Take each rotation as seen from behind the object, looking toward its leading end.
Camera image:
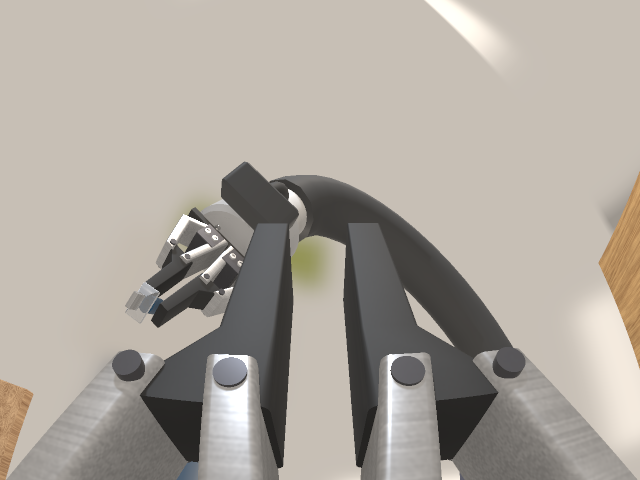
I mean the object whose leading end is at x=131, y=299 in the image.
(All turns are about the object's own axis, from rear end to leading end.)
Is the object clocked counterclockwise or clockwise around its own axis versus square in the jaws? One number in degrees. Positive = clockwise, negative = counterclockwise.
12
